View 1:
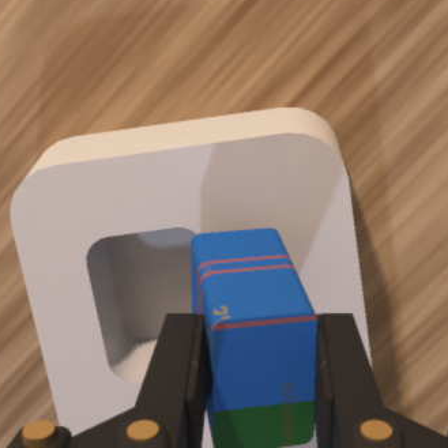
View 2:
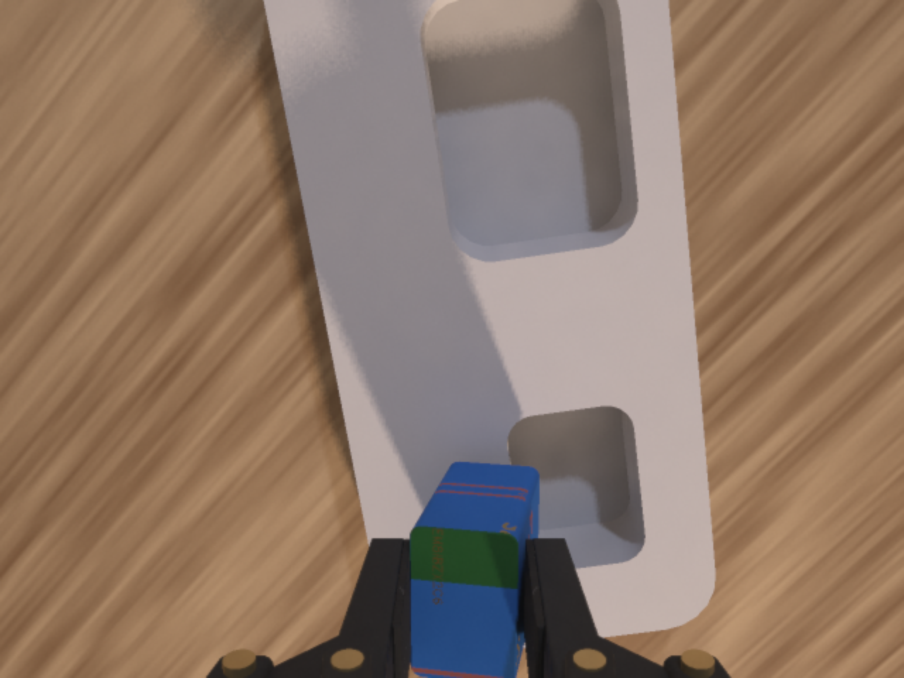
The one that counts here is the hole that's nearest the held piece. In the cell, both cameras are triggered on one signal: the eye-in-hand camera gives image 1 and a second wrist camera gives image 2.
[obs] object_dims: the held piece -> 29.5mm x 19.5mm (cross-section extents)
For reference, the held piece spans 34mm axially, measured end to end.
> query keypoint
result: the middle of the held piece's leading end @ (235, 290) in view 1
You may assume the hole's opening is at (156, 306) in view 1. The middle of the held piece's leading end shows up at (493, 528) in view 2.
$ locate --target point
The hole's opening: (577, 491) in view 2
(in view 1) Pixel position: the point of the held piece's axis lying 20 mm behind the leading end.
(251, 341)
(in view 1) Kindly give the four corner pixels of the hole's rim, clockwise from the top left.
(81, 240), (201, 224), (227, 370), (112, 385)
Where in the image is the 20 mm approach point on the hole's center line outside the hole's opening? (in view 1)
(145, 353)
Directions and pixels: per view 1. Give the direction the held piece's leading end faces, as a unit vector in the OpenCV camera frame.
[-0.18, -0.33, 0.93]
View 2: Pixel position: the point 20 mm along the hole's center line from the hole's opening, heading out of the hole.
(589, 534)
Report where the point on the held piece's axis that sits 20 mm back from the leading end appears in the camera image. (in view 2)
(477, 571)
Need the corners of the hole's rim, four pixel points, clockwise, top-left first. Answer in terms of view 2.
(503, 419), (631, 402), (647, 559), (525, 575)
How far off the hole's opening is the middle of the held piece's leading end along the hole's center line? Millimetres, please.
4.7 mm
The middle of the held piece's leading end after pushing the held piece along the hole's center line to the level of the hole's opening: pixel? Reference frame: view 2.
(492, 518)
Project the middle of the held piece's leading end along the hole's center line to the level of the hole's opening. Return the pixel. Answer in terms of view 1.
(235, 280)
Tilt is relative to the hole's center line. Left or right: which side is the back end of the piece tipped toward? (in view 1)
Right
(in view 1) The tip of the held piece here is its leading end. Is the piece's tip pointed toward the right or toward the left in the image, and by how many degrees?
Toward the left, 11.0°
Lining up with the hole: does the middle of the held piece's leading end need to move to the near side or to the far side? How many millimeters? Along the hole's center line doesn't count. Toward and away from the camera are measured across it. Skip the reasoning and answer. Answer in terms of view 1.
9.4 mm to the far side
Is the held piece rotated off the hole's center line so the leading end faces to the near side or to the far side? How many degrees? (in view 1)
1.7° to the near side
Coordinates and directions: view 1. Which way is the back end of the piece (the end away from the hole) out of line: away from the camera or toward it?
Away from the camera
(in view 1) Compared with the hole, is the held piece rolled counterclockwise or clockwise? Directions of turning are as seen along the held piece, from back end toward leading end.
clockwise
